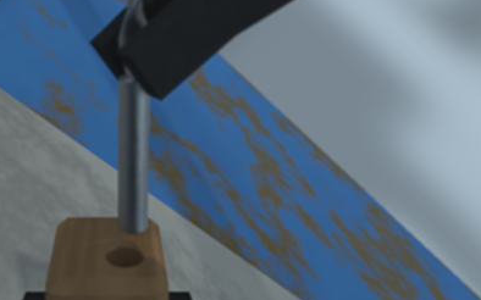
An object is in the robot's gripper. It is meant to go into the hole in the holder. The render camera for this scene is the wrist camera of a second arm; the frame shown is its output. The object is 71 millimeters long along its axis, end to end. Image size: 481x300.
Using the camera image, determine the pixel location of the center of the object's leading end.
(132, 228)
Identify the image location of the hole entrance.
(124, 256)
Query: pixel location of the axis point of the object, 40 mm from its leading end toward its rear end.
(134, 33)
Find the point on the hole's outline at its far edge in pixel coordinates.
(124, 246)
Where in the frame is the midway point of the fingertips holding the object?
(123, 70)
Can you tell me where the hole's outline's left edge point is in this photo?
(106, 256)
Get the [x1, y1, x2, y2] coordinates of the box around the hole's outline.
[106, 246, 143, 266]
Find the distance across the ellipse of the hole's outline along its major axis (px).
37 px
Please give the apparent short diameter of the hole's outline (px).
21 px
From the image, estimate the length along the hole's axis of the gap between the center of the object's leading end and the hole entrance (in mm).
4 mm
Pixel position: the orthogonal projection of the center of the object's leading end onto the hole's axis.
(124, 238)
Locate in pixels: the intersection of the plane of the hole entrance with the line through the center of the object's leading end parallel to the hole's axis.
(132, 245)
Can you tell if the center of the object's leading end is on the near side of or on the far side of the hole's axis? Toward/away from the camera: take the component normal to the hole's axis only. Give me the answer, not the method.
far side
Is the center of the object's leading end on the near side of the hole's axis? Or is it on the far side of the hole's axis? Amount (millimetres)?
far side, 4 mm
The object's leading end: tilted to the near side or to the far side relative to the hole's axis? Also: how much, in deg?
0 degrees
